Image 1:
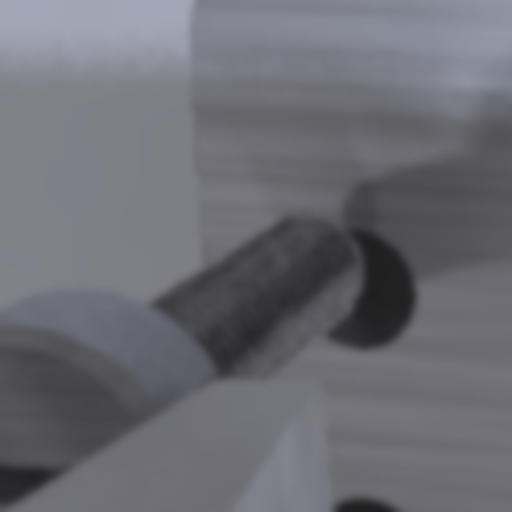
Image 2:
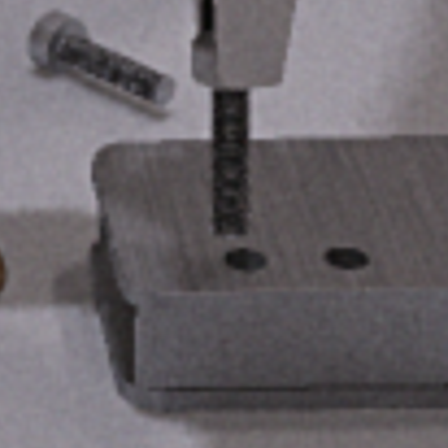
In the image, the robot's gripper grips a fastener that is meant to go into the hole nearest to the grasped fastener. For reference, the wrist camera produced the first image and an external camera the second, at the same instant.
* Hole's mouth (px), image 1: [357, 290]
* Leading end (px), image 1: [309, 268]
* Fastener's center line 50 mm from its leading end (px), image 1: [37, 475]
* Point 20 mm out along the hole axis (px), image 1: [257, 361]
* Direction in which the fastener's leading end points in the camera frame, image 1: [0.11, -0.22, 0.97]
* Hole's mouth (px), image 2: [245, 259]
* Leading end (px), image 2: [230, 231]
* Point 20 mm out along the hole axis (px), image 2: [249, 190]
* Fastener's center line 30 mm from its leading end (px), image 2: [229, 121]
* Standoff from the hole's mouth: 9 mm
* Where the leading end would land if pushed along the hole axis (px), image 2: [228, 261]
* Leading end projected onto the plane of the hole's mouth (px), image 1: [350, 241]

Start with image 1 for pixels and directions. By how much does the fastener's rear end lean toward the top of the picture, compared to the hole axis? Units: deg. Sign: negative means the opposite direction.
2

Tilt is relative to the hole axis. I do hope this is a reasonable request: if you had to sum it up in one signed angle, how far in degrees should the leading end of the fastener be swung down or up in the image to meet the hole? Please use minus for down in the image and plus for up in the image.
+2°

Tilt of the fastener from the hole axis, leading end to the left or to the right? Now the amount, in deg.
Left, 6°

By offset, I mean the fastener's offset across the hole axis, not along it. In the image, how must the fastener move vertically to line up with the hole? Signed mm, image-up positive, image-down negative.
-4 mm

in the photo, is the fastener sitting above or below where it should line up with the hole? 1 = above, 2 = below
1

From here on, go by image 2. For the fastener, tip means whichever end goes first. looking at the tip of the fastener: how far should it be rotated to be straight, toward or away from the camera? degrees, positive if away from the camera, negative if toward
+5°
